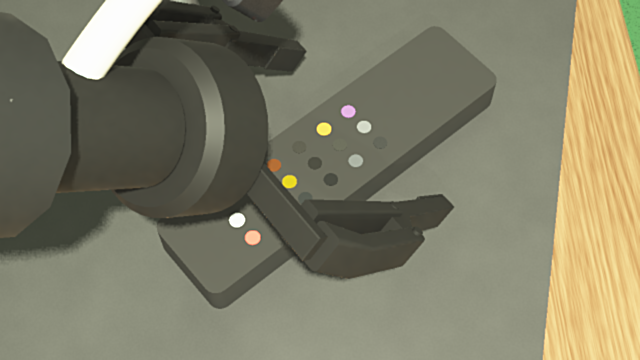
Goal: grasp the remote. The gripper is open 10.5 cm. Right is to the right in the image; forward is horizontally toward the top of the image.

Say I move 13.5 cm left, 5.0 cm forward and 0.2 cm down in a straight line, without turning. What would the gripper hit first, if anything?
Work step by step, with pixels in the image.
Path of the gripper's tip: (363, 129) to (104, 52)
Height above the table: 2.1 cm to 2.0 cm
After 3.4 cm, a finger hits the remote at (351, 193).
Answer: The remote
